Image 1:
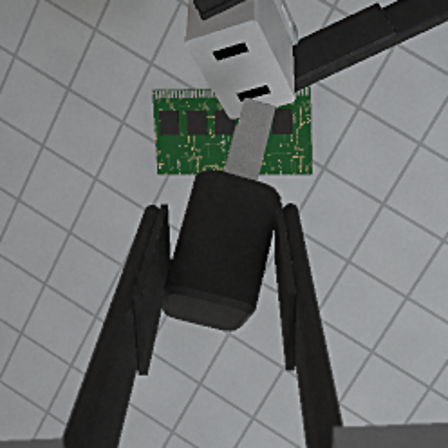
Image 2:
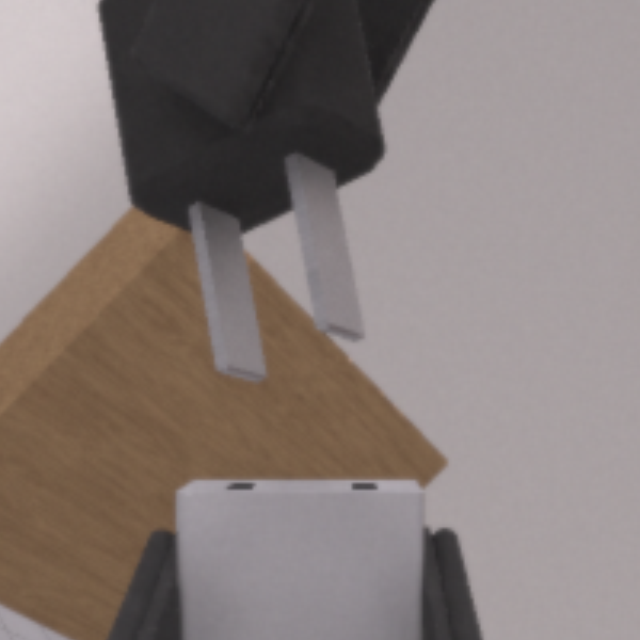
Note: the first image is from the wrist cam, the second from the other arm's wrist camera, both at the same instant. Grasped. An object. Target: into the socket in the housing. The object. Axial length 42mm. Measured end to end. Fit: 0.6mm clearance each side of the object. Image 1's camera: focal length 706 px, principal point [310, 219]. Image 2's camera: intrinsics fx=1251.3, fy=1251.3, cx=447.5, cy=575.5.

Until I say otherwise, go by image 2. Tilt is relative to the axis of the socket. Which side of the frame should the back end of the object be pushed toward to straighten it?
Right
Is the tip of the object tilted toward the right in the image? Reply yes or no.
yes
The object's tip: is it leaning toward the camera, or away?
toward
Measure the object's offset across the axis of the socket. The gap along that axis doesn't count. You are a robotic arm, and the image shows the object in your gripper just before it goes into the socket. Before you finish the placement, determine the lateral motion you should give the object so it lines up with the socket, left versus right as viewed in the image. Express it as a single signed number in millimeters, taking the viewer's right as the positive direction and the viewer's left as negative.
+1 mm
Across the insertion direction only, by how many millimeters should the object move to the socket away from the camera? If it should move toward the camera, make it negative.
+3 mm
